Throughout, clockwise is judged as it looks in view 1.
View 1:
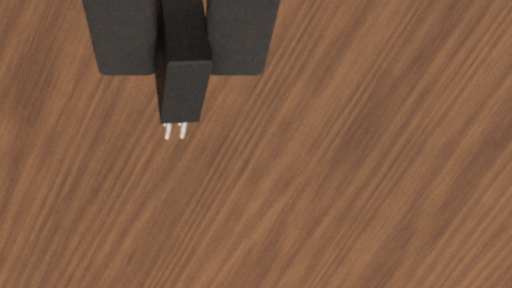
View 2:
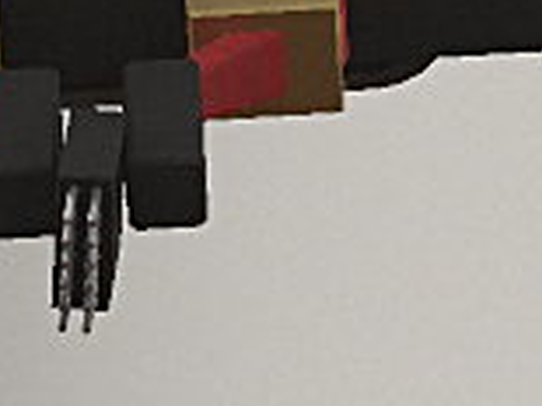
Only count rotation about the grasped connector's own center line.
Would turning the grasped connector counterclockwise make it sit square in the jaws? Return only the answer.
No
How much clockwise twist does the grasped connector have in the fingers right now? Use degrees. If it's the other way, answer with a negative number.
-6
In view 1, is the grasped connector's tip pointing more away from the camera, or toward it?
Away
